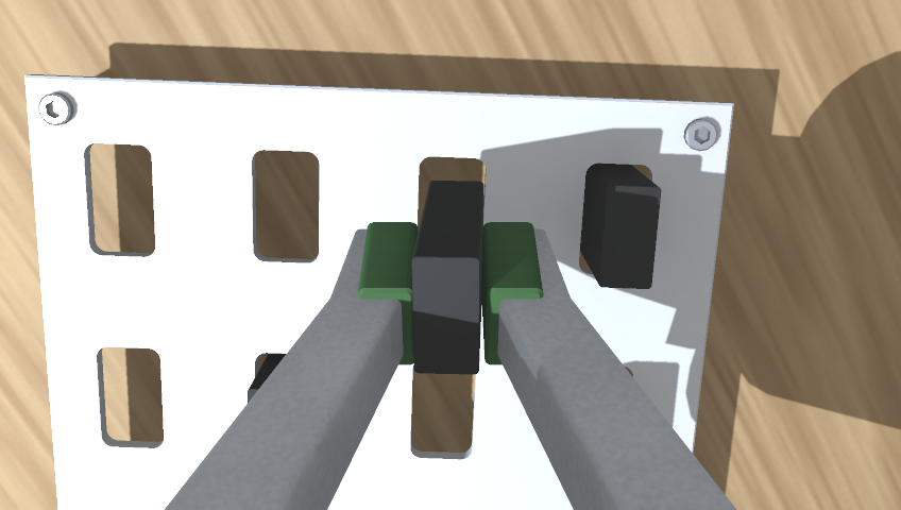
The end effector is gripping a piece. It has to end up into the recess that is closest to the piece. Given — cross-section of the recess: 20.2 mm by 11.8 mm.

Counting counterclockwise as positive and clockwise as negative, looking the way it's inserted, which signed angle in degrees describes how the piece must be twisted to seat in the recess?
-2°
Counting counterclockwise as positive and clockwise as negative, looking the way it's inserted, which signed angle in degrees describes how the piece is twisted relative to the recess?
2°
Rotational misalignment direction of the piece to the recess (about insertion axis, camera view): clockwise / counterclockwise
counterclockwise
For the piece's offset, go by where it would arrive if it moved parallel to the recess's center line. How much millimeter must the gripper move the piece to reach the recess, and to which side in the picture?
0.9 mm to the left
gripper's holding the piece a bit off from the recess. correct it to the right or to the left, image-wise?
to the left
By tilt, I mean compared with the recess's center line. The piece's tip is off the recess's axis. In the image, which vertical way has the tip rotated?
Up
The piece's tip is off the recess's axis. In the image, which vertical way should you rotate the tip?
Down
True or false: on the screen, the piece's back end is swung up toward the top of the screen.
False
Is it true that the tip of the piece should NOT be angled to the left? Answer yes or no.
no
